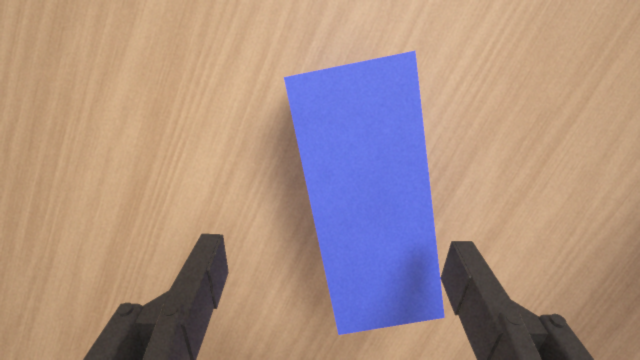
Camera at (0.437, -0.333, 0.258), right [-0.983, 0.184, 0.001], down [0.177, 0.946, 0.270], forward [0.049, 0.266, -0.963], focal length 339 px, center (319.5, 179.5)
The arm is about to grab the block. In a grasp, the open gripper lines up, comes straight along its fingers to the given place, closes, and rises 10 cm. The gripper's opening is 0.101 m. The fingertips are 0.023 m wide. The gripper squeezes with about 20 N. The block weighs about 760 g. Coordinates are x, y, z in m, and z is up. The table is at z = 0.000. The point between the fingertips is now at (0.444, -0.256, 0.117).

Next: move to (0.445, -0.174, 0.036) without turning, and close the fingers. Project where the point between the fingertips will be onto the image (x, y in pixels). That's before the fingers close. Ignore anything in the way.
(348, 301)

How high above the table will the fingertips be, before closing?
0.036 m

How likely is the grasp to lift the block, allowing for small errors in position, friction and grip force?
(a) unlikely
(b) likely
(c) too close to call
a

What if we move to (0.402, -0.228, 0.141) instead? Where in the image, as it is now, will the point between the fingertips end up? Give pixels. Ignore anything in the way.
(452, 329)

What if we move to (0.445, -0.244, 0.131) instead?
(339, 298)

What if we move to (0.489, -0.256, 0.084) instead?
(254, 241)

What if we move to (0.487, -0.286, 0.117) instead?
(227, 213)

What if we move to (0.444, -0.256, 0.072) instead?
(332, 218)

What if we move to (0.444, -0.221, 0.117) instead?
(348, 321)

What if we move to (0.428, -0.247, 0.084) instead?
(363, 237)
